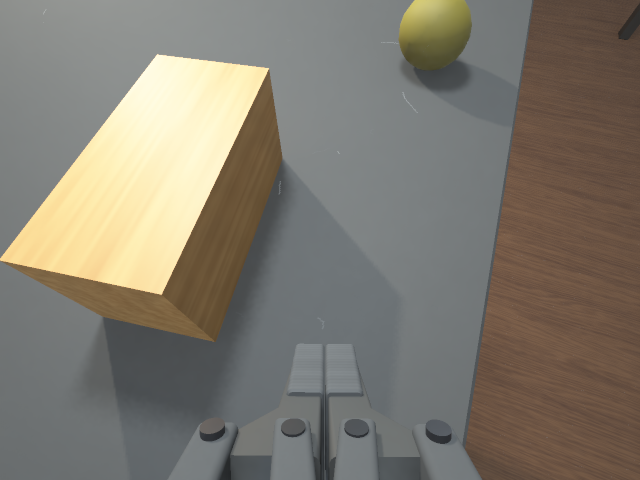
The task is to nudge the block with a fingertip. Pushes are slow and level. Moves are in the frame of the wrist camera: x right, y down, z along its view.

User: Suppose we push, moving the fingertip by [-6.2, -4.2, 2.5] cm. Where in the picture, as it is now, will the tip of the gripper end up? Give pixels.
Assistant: [161, 242]

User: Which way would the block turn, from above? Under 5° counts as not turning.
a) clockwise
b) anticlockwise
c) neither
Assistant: a
